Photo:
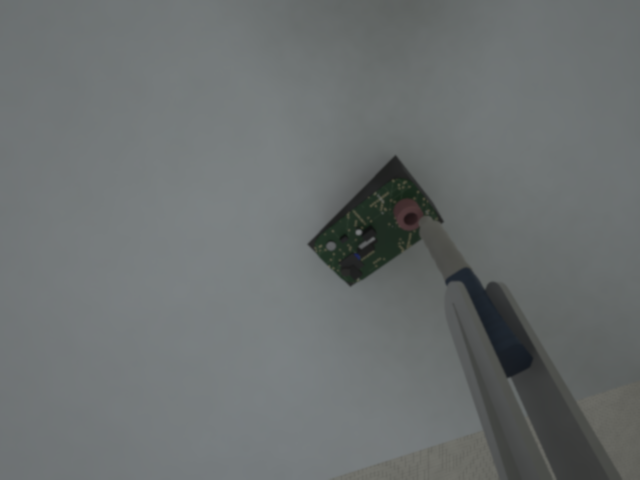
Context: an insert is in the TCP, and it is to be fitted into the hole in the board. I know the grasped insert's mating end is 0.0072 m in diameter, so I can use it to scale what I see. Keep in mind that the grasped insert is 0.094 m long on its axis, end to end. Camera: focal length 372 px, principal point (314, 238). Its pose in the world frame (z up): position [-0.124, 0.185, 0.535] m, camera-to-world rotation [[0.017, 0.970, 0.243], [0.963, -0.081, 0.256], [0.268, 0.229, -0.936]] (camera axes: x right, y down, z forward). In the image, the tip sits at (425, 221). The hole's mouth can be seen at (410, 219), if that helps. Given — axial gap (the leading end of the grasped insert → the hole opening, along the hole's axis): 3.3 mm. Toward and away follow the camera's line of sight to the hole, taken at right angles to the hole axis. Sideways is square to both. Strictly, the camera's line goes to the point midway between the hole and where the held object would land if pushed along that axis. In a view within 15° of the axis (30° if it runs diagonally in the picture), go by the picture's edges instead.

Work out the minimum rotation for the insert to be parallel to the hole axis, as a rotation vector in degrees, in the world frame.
[0, 0, 0]
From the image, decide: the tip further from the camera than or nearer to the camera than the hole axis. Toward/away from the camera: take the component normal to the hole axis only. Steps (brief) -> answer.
Tip at (425, 221), hole at (410, 219)
Gap along the axis ≈ 3.3 mm
Pushed straight in, it lands at (423, 219)
Its miss has a component of 6.4 px further from the camera
Scale that way ≈ 1.68 px/mm
Offset = 6.4 / 1.68 = 3.8 mm
So: further
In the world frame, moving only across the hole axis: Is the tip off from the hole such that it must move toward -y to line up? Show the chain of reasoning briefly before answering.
Move to the right ≈ -5.7 mm, along [-0.52, 0.78, 0.35]
Move further from the camera ≈ -3.8 mm, along [0.82, 0.57, -0.05]
y: -5.7 × 0.78 + -3.8 × 0.57 = -6.6 mm
So: yes
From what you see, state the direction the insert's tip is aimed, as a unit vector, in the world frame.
[-0.24, 0.26, -0.93]
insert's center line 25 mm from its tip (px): (440, 245)
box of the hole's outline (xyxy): [403, 212, 417, 225]
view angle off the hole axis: 29°
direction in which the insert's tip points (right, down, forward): [0.00, -0.47, 0.88]
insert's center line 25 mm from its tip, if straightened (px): (440, 245)
